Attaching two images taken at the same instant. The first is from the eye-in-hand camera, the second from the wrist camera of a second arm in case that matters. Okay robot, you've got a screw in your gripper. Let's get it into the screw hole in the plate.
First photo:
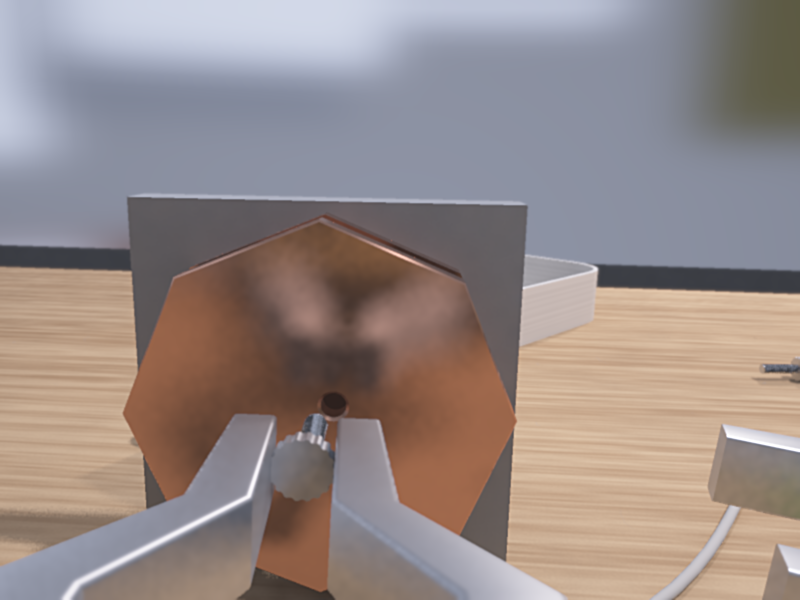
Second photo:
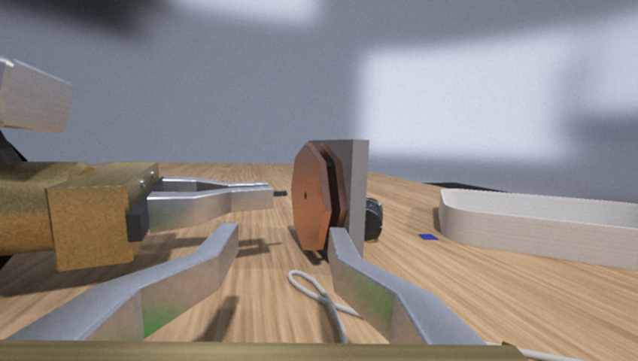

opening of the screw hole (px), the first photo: [333, 406]
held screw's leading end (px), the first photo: [315, 424]
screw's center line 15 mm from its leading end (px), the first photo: [306, 456]
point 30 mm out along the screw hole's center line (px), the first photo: [318, 465]
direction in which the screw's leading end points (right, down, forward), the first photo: [0.00, -0.21, 0.98]
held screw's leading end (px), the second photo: [286, 193]
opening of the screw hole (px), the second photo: [305, 195]
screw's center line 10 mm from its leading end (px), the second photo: [274, 193]
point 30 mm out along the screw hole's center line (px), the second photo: [268, 196]
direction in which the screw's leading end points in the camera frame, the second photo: [0.94, -0.02, 0.34]
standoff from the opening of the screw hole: 15.0 mm
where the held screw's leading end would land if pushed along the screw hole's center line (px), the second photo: [304, 192]
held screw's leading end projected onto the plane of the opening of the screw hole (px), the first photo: [323, 398]
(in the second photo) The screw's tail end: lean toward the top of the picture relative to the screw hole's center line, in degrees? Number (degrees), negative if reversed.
0.0
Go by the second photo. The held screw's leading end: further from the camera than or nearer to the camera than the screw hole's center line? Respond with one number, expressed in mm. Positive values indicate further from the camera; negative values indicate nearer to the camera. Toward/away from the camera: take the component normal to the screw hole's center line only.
+1.8
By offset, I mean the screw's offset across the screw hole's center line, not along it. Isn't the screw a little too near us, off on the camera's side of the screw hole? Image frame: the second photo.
No
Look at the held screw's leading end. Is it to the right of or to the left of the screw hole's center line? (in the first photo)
left
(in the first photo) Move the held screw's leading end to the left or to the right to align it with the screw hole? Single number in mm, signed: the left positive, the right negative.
-2.6
